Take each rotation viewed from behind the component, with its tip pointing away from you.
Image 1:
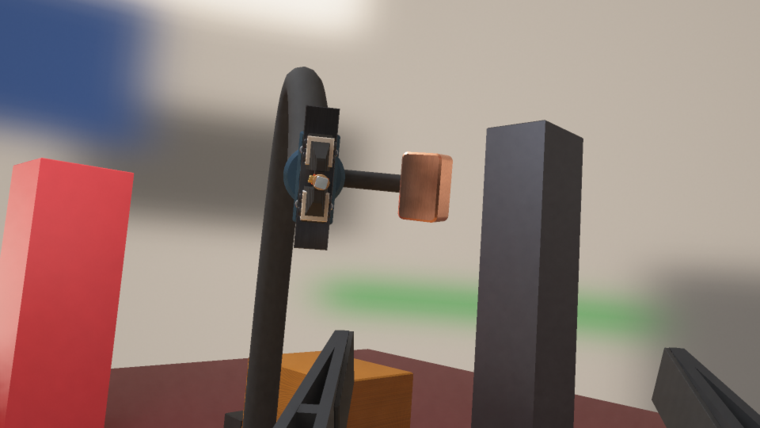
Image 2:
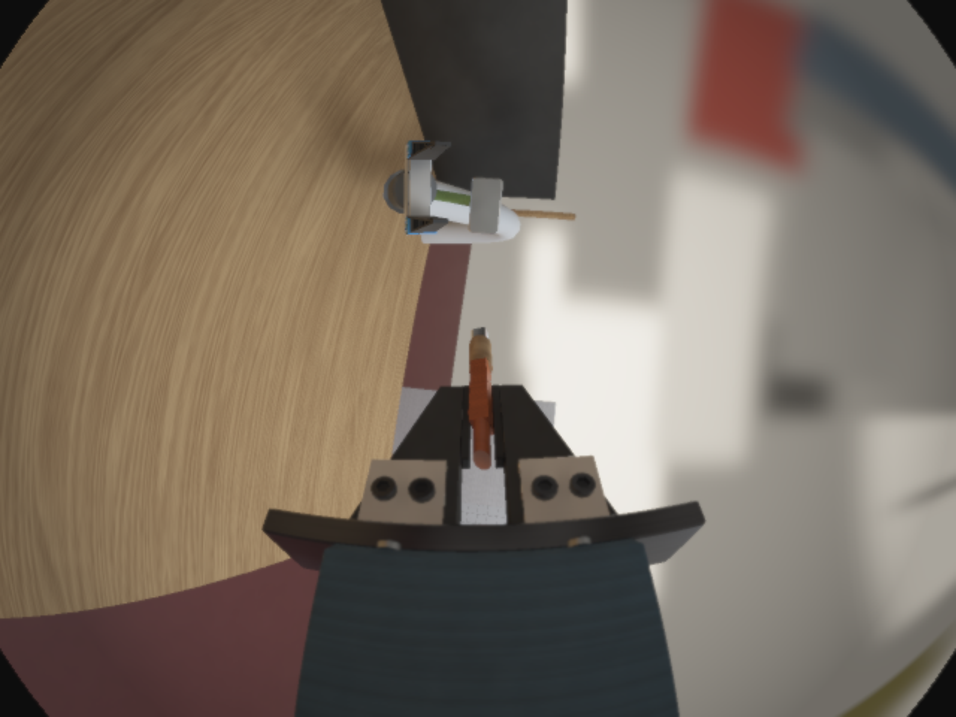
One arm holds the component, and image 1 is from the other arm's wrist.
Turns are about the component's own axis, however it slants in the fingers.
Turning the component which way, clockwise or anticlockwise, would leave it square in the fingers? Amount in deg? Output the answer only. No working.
Clockwise, 11.6 degrees

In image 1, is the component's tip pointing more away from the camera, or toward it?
Toward
